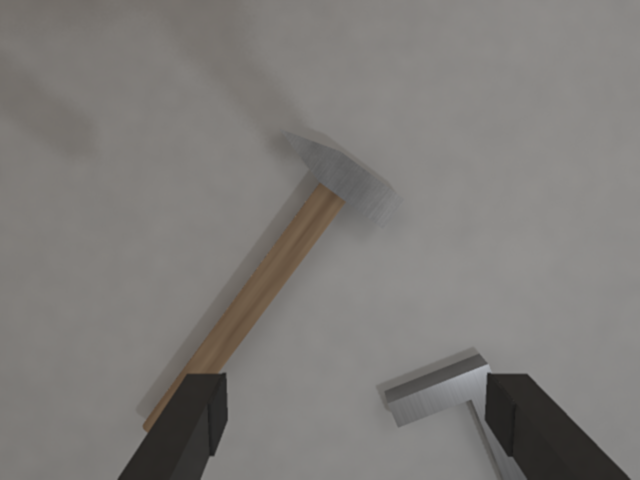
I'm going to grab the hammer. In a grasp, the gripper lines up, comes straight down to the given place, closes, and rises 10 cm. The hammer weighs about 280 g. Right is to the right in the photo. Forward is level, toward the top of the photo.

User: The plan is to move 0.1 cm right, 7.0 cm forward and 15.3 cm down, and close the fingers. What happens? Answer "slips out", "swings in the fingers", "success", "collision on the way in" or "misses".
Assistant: success

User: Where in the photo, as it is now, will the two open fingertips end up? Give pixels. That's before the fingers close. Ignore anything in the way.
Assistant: [276, 169] and [409, 169]
